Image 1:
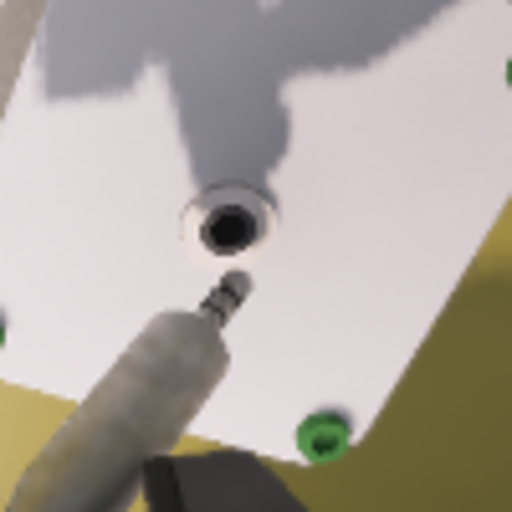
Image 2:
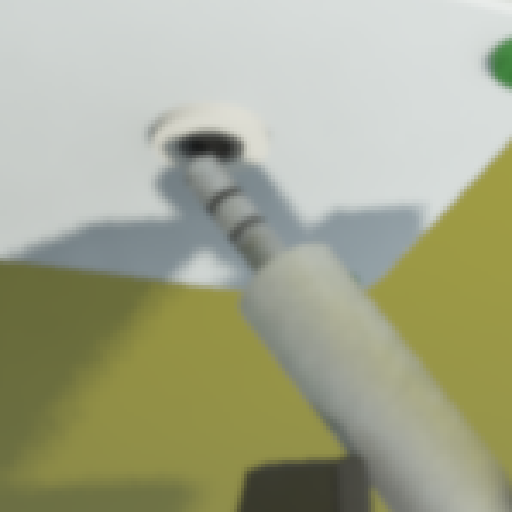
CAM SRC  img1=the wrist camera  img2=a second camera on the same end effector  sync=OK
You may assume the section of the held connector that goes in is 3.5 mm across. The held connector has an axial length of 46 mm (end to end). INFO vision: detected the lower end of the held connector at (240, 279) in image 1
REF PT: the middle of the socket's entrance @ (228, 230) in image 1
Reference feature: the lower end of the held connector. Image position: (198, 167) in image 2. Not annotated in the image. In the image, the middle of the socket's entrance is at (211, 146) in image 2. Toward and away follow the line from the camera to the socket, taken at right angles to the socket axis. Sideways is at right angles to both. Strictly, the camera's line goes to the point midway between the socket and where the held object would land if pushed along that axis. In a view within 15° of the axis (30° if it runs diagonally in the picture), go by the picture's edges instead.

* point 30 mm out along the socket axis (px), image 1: (282, 383)
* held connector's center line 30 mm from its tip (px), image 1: (113, 443)
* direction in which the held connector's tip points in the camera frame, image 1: [0.49, -0.54, 0.69]
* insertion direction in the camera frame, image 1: [-0.05, -0.54, 0.84]
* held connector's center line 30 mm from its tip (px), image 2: (393, 420)
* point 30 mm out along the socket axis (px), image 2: (215, 456)
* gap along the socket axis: 4.3 mm
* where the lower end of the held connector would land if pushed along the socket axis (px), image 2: (197, 125)
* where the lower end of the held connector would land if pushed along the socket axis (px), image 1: (233, 261)
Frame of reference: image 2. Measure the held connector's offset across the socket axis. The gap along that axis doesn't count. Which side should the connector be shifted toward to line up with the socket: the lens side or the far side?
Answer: the far side
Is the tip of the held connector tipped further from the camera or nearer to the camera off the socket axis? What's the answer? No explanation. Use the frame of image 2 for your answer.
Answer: further
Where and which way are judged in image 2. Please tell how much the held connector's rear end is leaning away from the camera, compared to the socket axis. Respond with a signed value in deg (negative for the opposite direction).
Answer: -9
